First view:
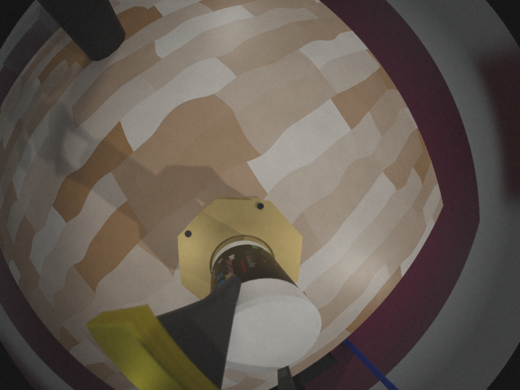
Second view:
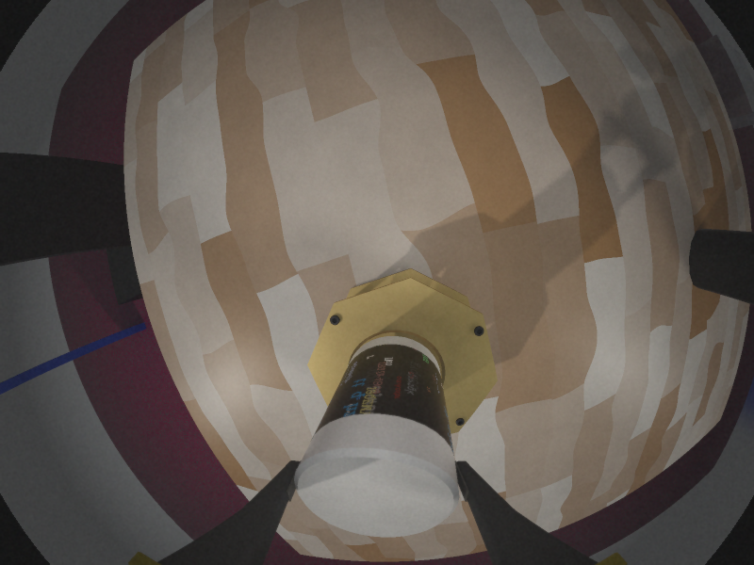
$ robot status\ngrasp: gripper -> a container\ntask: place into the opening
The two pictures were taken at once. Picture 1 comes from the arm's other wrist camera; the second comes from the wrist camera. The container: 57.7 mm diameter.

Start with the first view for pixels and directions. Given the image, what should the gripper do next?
Shift the container 1 mm right and 1 mm closer to the camera. Then guide it straight in.
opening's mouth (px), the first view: [243, 266]
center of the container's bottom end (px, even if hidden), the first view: [243, 269]
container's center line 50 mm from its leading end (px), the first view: [252, 298]
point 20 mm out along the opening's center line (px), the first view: [246, 276]
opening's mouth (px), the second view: [396, 375]
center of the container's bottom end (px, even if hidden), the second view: [393, 377]
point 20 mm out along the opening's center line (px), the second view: [393, 392]
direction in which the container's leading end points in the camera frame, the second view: [0.12, -0.17, 0.98]
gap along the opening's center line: 3 mm
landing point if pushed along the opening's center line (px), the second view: [394, 374]
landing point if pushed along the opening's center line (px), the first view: [242, 268]
